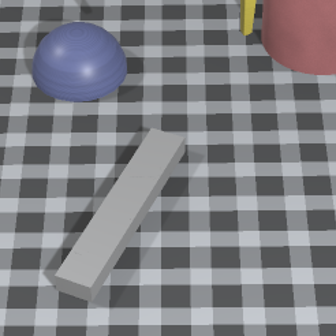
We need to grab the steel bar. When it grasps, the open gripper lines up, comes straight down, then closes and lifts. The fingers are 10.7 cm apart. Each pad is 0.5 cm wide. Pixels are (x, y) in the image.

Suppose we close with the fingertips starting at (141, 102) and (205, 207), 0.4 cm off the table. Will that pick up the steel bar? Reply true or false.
false
